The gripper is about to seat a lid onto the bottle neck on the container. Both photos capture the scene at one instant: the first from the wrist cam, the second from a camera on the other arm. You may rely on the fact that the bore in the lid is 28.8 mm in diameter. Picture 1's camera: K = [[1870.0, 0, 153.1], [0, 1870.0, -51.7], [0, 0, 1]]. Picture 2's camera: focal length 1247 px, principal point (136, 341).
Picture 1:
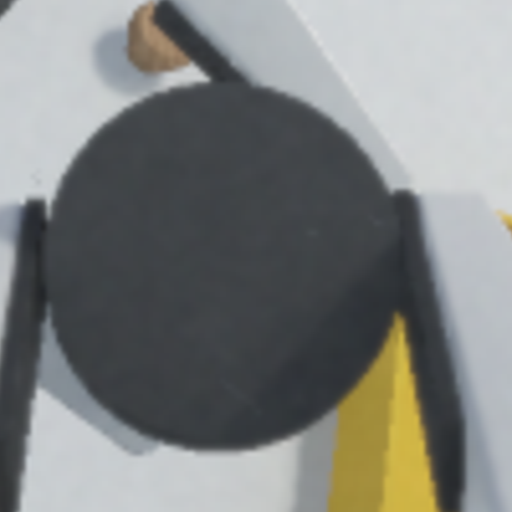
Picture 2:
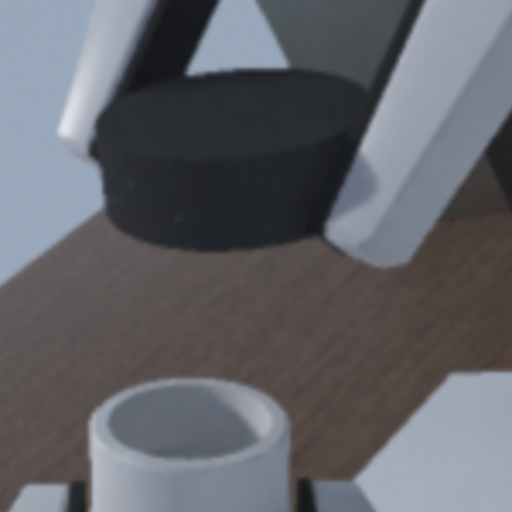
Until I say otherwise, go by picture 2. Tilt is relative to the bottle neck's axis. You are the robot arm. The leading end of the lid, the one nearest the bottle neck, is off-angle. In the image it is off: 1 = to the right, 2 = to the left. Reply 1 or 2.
1
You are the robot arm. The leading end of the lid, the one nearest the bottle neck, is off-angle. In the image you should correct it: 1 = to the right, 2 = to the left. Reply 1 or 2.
2
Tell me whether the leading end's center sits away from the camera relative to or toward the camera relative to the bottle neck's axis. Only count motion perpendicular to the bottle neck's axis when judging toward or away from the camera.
toward
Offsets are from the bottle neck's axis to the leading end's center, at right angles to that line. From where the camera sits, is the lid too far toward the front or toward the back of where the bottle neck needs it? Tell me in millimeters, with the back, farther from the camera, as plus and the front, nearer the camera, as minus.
-1.2 mm
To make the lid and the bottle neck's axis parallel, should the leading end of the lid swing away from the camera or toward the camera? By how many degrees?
5° toward
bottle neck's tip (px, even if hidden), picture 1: (248, 265)
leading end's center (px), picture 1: (216, 277)
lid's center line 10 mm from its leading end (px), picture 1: (223, 257)
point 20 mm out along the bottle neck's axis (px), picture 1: (263, 250)
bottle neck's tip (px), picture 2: (189, 419)
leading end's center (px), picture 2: (238, 196)
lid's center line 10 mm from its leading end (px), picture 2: (232, 118)
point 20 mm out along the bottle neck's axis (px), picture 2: (187, 281)
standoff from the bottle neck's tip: 31.5 mm
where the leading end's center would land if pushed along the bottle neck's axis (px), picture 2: (238, 423)
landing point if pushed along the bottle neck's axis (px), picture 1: (199, 297)
